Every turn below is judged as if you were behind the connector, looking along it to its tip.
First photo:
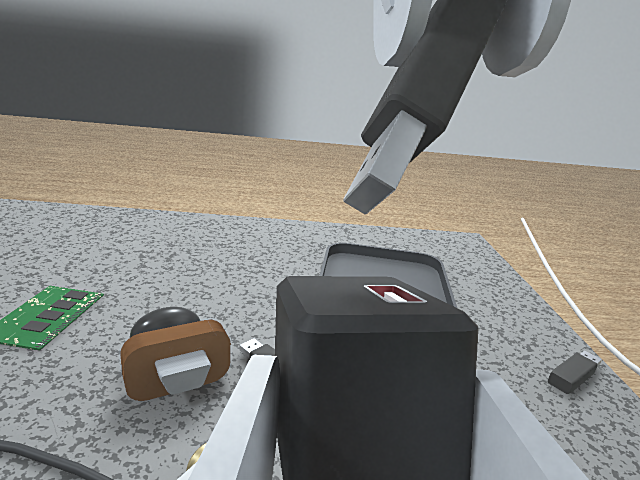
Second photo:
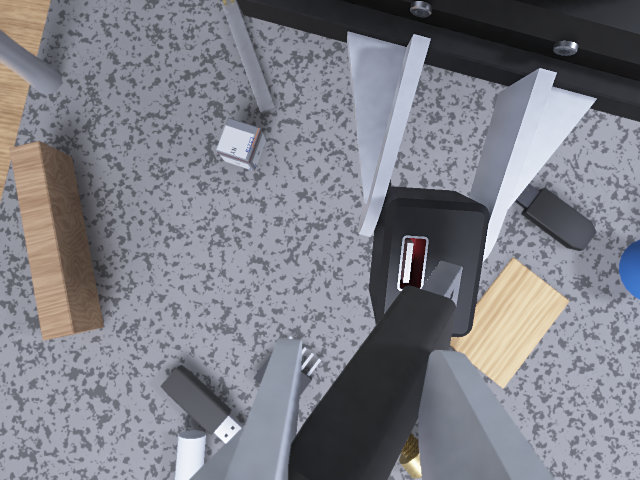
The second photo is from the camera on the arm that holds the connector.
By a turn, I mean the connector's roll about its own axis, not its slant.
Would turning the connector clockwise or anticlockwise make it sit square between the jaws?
clockwise

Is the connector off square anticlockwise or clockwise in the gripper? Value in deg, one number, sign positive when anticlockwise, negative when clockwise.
5
